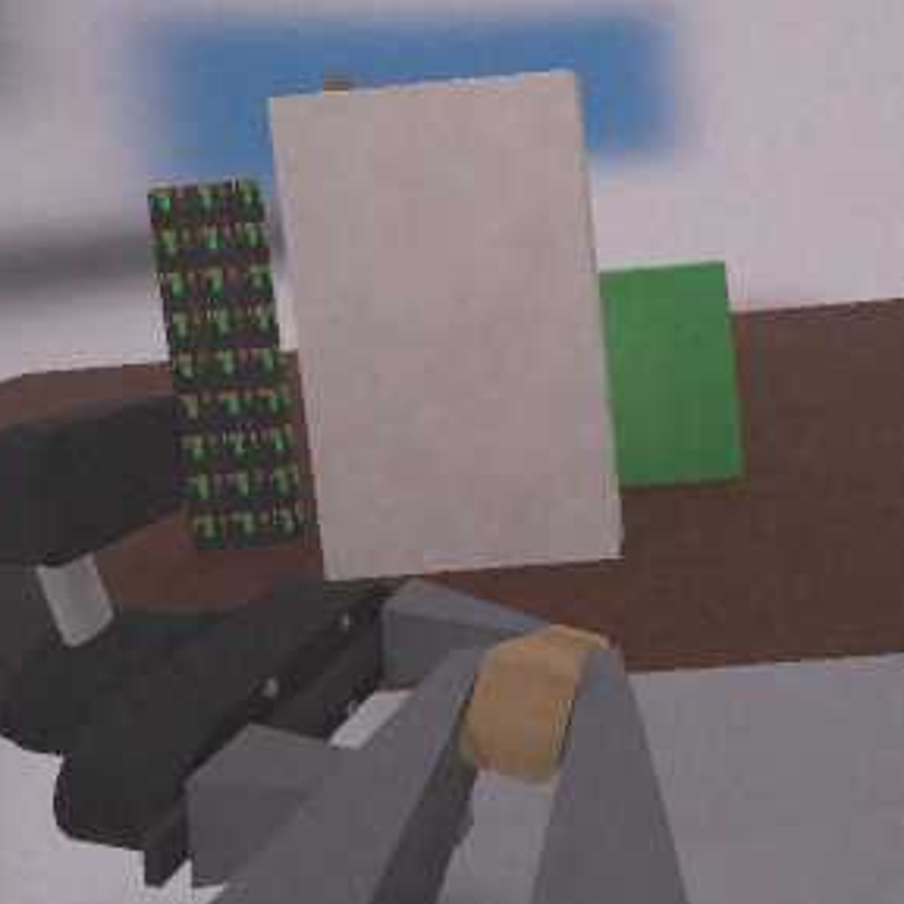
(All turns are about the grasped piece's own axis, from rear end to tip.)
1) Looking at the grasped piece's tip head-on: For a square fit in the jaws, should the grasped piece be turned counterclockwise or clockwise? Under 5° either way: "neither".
clockwise
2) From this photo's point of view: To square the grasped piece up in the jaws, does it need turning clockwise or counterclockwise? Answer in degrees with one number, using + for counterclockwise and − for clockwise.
+12
